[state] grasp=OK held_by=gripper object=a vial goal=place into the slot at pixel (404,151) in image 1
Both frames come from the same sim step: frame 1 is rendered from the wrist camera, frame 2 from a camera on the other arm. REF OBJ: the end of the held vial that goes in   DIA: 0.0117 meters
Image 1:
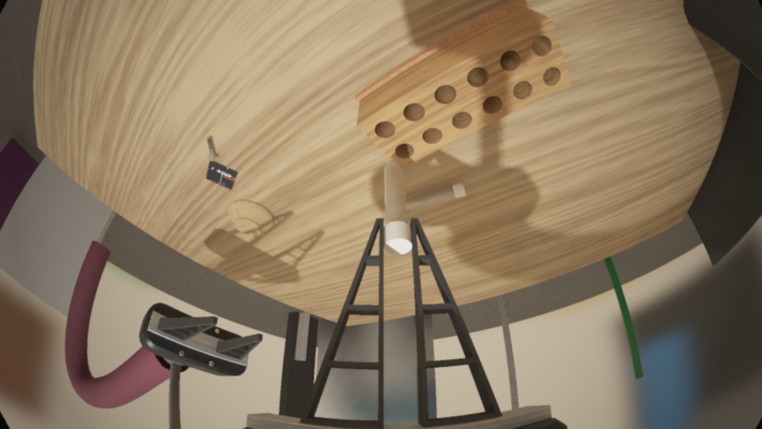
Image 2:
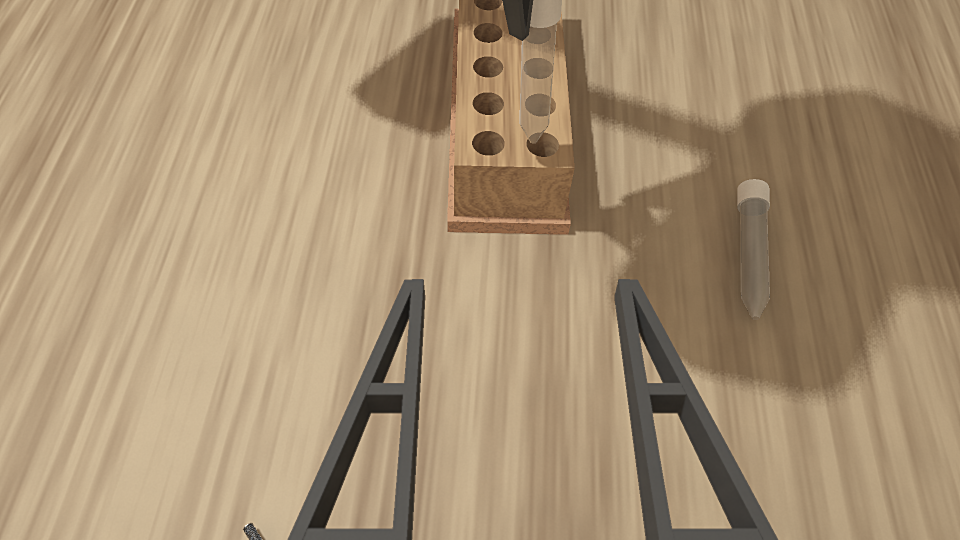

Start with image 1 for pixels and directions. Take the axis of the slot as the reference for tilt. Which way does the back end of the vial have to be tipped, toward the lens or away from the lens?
Away from the lens

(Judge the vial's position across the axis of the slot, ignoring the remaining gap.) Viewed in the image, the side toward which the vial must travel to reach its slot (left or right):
Right
